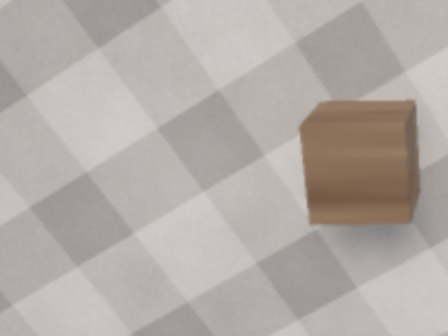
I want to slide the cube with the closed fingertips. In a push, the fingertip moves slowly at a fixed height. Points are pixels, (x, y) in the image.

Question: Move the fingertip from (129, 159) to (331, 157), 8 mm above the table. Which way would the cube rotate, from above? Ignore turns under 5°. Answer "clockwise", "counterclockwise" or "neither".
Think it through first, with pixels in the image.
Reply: In the image, it goes mostly right.
The center of mass is at (363, 160).
The push's line passes through the center of mass.
Pushing right, through the center of mass, slides it with almost no turn.
Answer: neither
